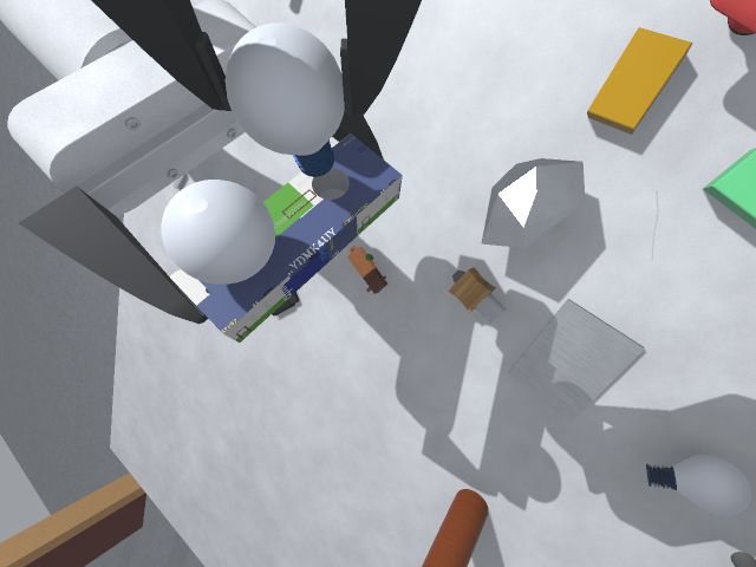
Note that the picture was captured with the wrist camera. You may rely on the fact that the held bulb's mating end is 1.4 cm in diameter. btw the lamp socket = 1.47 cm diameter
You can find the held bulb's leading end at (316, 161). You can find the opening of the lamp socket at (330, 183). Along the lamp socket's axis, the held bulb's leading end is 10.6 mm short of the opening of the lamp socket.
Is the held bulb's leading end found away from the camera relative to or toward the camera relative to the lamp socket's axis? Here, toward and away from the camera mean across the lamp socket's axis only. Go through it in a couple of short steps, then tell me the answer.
Leading end at (316, 161), lamp socket at (330, 183)
Gap along the axis ≈ 10.6 mm
Pushed straight in, it lands at (320, 178)
Its miss has a component of 6.2 px away from the camera
Scale that way ≈ 2.15 px/mm
Offset = 6.2 / 2.15 = 2.9 mm
Final answer: away
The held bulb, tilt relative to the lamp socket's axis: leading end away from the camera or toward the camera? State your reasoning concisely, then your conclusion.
Leading end at (316, 161)
30 mm back along its center line: (290, 100)
If it were straight, that would be at (302, 92)
The difference has a component of 5.8 px toward the camera
At about 2.67 px/mm, that's 5.8 / 2.67 = 2.2 mm
Its rear end leans asin(2.2 / 30) = 4° that way, so its leading end points away from the camera
Final answer: away
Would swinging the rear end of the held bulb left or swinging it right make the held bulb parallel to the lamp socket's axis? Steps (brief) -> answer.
Leading end at (316, 161)
30 mm back along its center line: (290, 100)
If it were straight, that would be at (302, 92)
The difference has a component of 12.9 px left
At about 3.52 px/mm, that's 12.9 / 3.52 = 3.7 mm
Its rear end leans asin(3.7 / 30) = 7° that way, so its leading end points right
Final answer: right
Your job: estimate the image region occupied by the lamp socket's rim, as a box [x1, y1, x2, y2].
[311, 168, 349, 199]
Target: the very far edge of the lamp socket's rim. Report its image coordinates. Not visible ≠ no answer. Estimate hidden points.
(327, 168)
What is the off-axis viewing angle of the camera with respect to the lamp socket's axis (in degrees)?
36°
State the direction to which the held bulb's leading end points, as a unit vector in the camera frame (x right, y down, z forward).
[0.06, 0.24, 0.97]
